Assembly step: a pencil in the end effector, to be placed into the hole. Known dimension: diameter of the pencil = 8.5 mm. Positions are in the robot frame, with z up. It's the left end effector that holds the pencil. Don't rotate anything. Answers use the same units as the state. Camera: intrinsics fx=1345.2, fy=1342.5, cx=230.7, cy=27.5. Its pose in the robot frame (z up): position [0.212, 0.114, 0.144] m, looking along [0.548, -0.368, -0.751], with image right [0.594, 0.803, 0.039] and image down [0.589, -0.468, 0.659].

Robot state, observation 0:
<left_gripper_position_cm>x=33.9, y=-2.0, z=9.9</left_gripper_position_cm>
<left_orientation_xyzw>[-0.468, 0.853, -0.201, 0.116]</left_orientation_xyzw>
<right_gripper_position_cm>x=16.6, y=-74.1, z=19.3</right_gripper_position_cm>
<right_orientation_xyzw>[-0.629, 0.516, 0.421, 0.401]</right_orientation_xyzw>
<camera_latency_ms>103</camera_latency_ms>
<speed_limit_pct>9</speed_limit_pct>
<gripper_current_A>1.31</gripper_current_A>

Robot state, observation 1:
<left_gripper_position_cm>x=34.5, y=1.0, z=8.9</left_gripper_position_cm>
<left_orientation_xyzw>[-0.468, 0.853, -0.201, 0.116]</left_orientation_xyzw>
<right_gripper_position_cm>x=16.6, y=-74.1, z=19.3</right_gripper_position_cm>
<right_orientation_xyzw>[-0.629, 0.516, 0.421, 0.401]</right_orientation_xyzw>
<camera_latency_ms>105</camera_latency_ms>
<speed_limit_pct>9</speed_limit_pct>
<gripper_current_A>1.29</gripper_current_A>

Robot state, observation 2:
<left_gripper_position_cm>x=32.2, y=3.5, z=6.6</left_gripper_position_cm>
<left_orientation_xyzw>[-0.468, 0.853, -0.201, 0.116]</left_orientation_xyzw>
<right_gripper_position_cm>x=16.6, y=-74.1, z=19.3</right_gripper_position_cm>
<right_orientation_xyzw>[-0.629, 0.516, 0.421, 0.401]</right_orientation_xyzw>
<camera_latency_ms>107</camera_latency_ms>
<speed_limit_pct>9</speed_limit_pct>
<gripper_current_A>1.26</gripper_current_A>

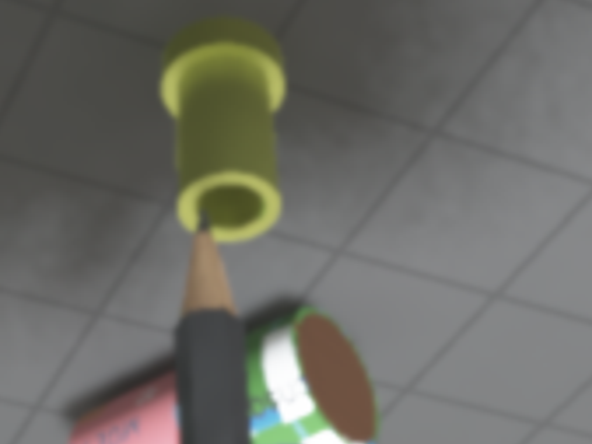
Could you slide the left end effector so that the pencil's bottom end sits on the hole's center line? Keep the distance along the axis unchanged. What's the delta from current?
x=0.3, y=0.2, z=0.0
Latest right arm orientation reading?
[-0.629, 0.516, 0.421, 0.401]
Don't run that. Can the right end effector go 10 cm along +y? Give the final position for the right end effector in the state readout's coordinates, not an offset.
x=16.6, y=-64.1, z=19.3
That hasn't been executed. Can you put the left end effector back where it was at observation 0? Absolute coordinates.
x=33.9, y=-2.0, z=9.9
